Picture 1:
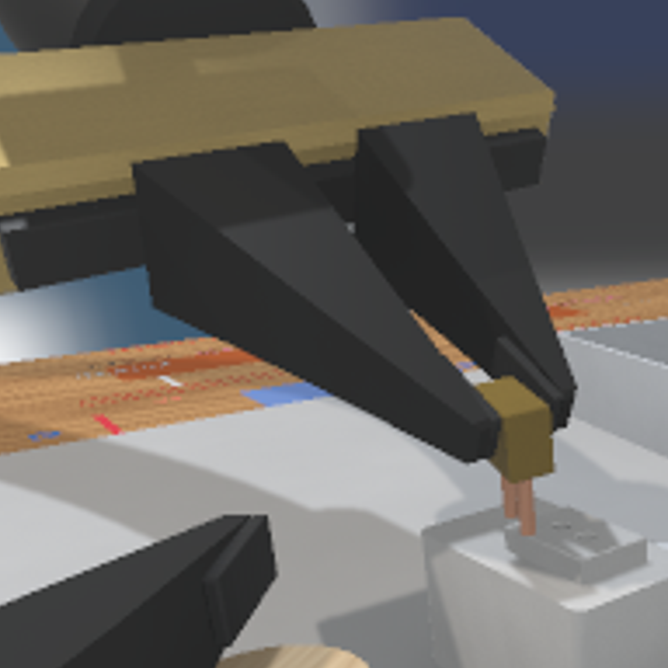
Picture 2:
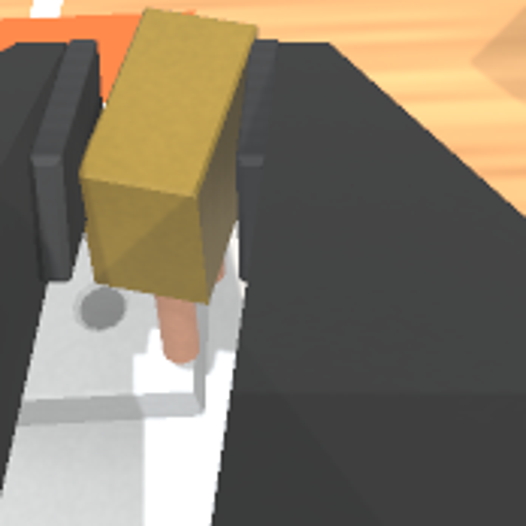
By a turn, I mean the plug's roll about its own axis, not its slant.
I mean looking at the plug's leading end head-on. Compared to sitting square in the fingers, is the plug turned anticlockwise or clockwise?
Anticlockwise
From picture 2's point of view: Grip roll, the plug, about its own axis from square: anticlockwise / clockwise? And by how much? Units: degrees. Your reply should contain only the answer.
Clockwise, 13°
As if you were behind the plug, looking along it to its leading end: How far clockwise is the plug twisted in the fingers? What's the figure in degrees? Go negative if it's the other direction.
13
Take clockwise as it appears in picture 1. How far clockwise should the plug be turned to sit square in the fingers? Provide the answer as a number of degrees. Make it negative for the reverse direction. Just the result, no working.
-13
